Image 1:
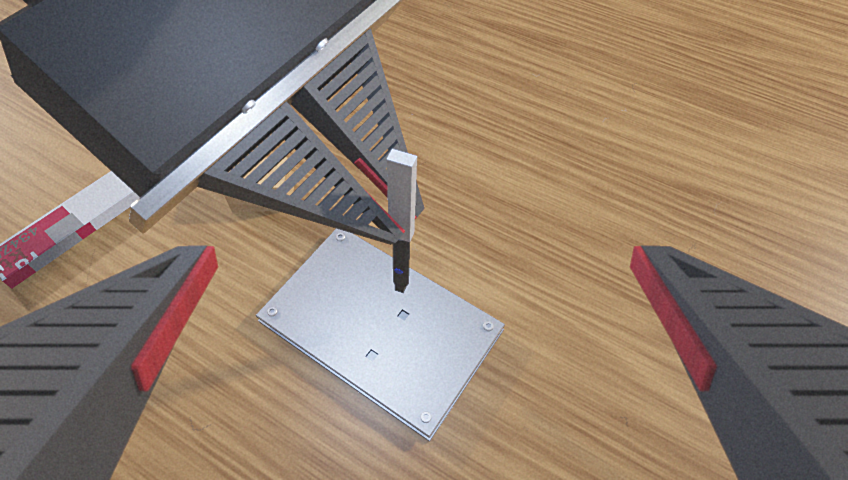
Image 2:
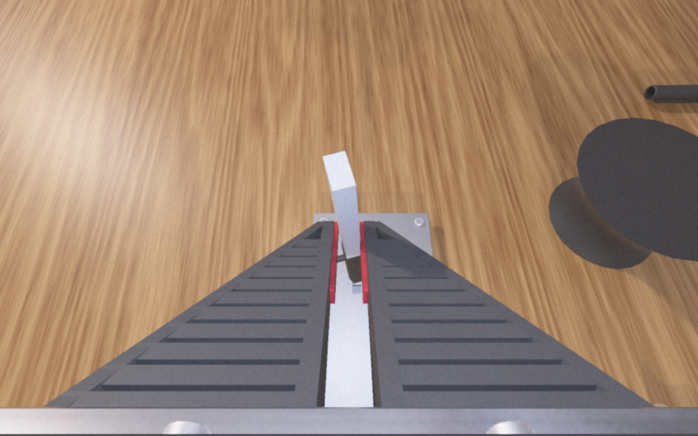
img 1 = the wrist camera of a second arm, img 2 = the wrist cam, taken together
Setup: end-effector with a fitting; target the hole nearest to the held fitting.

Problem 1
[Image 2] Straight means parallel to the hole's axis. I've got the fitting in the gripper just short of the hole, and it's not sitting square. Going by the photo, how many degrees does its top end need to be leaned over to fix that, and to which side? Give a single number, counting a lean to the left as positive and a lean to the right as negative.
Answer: -4°

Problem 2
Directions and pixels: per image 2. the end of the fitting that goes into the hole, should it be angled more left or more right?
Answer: left

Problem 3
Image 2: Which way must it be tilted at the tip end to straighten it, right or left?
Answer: left

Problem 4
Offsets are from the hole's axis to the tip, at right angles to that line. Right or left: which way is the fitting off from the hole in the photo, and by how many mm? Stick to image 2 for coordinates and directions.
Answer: Left, 0.8 mm

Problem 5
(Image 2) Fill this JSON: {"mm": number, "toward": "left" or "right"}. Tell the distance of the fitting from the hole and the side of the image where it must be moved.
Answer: {"mm": 0.8, "toward": "right"}

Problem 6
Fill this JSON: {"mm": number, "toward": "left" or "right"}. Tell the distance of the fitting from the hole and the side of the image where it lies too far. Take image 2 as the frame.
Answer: {"mm": 0.8, "toward": "left"}
